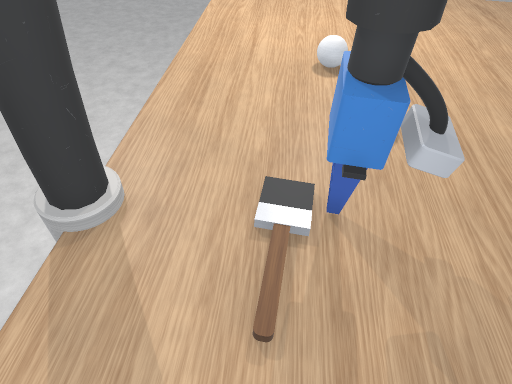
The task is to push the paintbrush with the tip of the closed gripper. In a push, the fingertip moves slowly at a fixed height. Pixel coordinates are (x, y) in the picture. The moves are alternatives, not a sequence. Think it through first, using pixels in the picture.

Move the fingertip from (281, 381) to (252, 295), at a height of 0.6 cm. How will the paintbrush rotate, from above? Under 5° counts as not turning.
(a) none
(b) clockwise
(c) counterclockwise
Center of mass: (281, 227)
Looking along the push, its line passes 5.4 cm left of the center of mass.
Pushing on the left turns it clockwise.
Answer: b

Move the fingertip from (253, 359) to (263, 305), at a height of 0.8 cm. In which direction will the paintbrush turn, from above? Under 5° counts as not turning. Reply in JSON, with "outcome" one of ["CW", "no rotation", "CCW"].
Center of mass: (281, 227)
Looking along the push, its line passes 0.4 cm left of the center of mass.
That leaves almost no lever to turn it.
Answer: {"outcome": "no rotation"}

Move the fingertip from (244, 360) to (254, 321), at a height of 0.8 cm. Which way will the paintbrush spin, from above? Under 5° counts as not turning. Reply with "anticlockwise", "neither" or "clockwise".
Center of mass: (281, 227)
Looking along the push, its line passes 0.2 cm left of the center of mass.
That leaves almost no lever to turn it.
Answer: neither

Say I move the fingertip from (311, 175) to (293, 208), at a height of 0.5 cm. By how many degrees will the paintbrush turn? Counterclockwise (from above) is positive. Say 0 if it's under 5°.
Center of mass: (281, 227)
Looking along the push, its line passes 0.2 cm left of the center of mass.
That leaves almost no lever to turn it.
Answer: 0

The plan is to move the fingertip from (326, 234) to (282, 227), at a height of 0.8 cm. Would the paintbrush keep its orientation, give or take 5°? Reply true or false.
Center of mass: (281, 227)
Looking along the push, its line passes 0.1 cm left of the center of mass.
That leaves almost no lever to turn it.
Answer: true
